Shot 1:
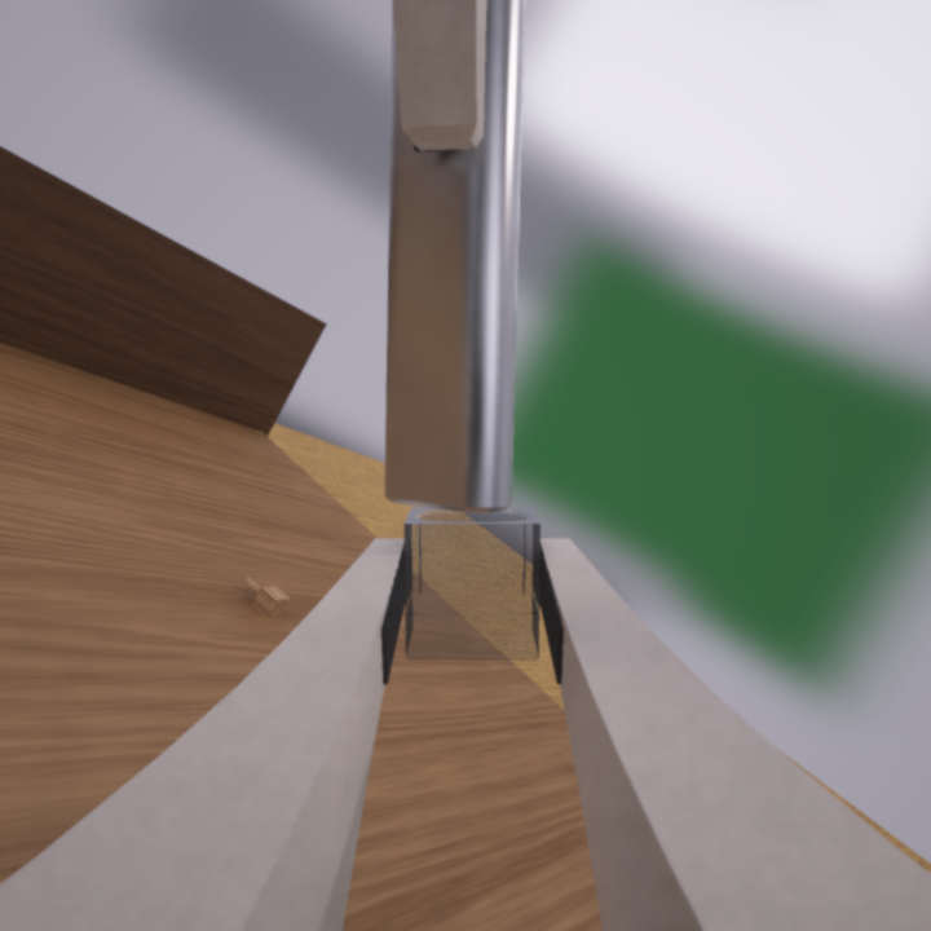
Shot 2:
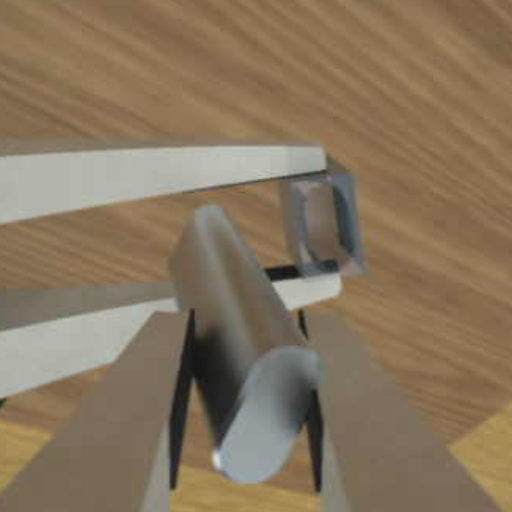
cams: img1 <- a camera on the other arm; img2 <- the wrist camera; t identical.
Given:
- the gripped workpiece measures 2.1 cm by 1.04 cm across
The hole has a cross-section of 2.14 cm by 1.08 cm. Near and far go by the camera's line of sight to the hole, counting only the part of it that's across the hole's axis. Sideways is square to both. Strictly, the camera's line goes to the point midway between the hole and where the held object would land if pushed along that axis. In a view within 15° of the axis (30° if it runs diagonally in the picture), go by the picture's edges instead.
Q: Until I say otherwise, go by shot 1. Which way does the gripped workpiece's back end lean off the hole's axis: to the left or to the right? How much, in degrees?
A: Right, 1°

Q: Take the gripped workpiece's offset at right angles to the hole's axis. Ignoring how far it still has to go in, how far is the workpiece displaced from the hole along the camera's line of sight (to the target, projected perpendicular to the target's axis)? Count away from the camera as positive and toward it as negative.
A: -31.9 mm

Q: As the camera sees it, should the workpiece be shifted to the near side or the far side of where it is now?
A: the far side

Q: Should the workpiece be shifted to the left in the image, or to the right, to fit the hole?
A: It should be shifted to the right.

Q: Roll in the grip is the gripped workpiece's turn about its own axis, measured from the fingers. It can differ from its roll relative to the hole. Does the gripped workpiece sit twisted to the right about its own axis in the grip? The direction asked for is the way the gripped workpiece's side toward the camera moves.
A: No

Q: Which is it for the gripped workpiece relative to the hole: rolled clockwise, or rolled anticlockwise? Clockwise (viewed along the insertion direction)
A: Clockwise

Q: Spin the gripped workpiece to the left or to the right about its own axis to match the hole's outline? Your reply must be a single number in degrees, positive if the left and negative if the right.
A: -35

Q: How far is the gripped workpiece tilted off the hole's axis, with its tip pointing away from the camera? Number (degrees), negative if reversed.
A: -3

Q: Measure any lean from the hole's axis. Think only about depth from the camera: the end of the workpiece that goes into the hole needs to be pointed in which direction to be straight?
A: Away from the camera
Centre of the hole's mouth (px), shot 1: (472, 515)
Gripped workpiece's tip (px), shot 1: (446, 504)
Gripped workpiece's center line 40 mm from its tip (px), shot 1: (451, 229)
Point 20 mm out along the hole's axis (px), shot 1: (472, 415)
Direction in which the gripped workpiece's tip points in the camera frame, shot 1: [-0.02, 1.00, 0.06]
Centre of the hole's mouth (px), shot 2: (328, 228)
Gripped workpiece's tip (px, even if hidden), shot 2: (199, 245)
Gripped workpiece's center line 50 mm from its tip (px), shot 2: (234, 331)
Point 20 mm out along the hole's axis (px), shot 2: (348, 252)
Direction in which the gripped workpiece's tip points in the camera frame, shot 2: [-0.15, -0.22, 0.96]
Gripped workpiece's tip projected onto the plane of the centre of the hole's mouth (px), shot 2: (197, 236)
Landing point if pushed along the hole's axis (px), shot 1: (446, 560)
